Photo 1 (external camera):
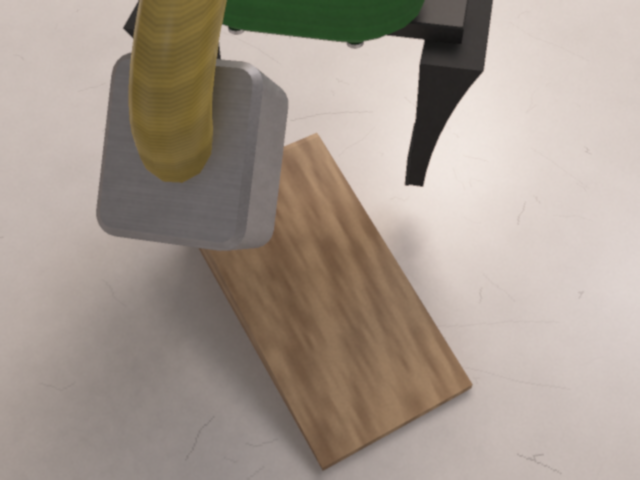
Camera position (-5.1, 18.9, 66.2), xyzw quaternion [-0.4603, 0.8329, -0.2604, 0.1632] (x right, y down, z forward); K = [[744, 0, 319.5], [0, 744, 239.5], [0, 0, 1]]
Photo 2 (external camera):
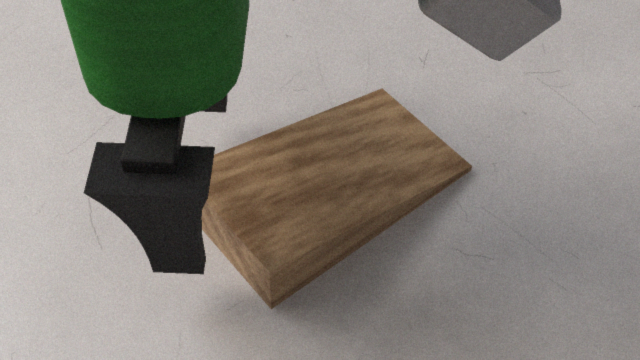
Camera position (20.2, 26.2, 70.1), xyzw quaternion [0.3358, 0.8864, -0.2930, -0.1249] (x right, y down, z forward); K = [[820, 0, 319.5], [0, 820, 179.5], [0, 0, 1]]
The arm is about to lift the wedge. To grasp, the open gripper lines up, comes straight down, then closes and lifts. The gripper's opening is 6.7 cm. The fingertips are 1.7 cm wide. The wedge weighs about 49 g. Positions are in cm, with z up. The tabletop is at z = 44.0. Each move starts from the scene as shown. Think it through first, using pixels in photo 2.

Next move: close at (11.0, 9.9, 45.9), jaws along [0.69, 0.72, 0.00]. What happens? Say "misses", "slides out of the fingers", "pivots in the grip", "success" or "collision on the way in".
Open fingertips: (181, 257) and (204, 112)
Their height above the table: 1.9 cm
Way in: clear.
The fingers overlap it by 0.7 cm from their tips.
They meet a corner or a slope.
That's too steep for friction to hold.
Answer: slides out of the fingers

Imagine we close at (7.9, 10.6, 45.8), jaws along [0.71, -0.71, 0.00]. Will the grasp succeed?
Open fingertips: (183, 145) and (358, 155)
Their height above the table: 1.8 cm
Way in: clear.
The fingers overlap it by 0.5 cm from their tips.
They meet a corner or a slope.
That's too steep for friction to hold.
Answer: No

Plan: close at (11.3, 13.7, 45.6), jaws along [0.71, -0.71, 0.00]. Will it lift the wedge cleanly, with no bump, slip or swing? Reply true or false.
Open fingertips: (158, 250) and (349, 261)
Their height above the table: 1.6 cm
Way in: clear.
The fingers overlap it by 1.0 cm from their tips.
They meet a corner or a slope.
That's too steep for friction to hold.
Answer: false

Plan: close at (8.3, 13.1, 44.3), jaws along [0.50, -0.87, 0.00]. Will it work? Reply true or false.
Open fingertips: (224, 194) and (390, 242)
Their height above the table: 0.3 cm
Way in: a finger hits the wedge at (198, 169).
Answer: false

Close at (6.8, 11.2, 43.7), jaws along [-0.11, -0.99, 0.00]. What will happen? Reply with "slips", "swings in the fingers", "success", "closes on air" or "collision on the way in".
Open fingertips: (256, 126) and (352, 235)
Their height above the table: -0.3 cm
Way in: a finger hits the wedge at (339, 216).
Answer: collision on the way in
